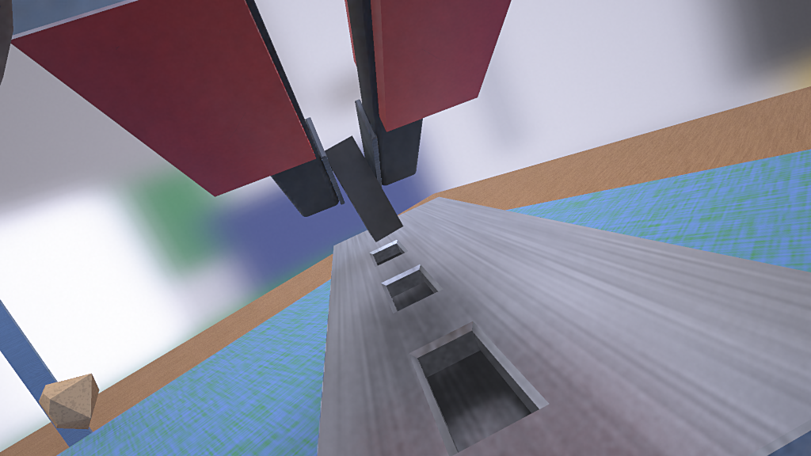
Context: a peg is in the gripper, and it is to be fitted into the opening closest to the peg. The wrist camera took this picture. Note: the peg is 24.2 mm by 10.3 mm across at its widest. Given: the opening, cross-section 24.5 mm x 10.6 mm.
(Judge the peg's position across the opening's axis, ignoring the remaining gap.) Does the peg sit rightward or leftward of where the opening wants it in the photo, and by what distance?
Rightward, 2.7 mm
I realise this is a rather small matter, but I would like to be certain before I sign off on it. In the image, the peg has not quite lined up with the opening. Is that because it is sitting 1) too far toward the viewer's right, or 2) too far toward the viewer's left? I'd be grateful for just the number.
1
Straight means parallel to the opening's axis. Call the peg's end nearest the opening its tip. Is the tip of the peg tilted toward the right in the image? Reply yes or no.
yes
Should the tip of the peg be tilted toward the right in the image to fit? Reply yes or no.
no
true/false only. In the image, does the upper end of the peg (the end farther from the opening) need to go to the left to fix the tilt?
false
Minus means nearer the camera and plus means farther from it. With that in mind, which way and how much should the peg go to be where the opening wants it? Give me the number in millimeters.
+7.2 mm
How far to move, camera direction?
7.2 mm away from the camera.
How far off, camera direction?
7.2 mm too close to the camera.
